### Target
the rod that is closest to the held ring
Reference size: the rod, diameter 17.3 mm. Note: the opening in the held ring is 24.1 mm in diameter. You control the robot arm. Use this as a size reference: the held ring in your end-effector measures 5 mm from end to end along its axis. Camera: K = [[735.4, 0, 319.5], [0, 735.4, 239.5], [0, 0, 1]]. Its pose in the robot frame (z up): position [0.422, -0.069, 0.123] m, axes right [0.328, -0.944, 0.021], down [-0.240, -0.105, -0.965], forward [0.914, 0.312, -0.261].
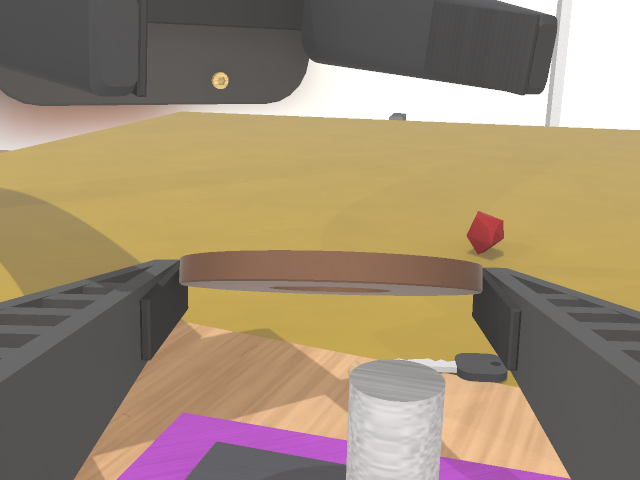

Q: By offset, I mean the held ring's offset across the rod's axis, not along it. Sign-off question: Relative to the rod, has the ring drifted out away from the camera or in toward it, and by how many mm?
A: Out away from the camera, 13 mm
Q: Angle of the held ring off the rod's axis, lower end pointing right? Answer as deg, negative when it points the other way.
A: +1
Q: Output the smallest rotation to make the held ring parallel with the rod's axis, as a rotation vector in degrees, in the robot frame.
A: [6, -20, 0]
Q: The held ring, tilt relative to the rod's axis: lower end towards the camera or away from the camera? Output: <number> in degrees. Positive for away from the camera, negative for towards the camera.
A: -21
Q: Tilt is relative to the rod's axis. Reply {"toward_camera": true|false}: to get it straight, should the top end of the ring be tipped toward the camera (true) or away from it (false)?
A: {"toward_camera": true}
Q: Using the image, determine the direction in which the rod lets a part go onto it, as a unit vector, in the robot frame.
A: [0.00, 0.00, -1.00]
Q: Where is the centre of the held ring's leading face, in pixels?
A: (330, 289)
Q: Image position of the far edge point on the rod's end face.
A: (395, 359)
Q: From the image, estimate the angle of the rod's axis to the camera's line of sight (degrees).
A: 64 degrees
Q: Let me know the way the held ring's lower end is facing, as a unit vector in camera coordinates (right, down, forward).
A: [-0.03, 0.99, -0.11]
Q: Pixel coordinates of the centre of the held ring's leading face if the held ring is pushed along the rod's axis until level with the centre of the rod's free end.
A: (328, 346)
